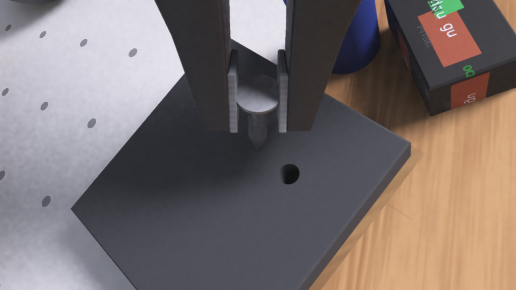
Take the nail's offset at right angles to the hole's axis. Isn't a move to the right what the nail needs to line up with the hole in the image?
Yes
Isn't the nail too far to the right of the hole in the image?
No
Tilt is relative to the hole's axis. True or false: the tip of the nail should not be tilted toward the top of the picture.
False
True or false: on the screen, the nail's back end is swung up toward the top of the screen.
True
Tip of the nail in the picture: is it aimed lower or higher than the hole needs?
lower
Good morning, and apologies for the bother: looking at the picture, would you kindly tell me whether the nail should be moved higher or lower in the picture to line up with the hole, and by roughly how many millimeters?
Lower, by 9 mm
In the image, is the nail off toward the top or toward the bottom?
Top
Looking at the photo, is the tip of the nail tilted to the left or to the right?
To the left.
